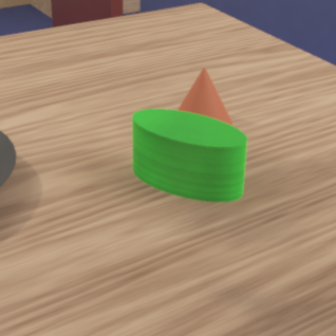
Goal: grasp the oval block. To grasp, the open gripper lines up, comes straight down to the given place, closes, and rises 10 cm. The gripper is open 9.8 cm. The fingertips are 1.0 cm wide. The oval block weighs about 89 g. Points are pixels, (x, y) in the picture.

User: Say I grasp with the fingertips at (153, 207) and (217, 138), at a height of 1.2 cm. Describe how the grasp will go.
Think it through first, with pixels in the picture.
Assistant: Way in: clear.
The fingers overlap it by 2.8 cm from their tips.
Width at the pads: 3.9 cm
Once gripped, the pads press on it head-on.
Weight: about 89 g
Center of mass: (187, 154), 0.3 cm horizontally from the middle of where it's gripped
The pads can hold that.
Answer: It's held firmly, and lifts cleanly.
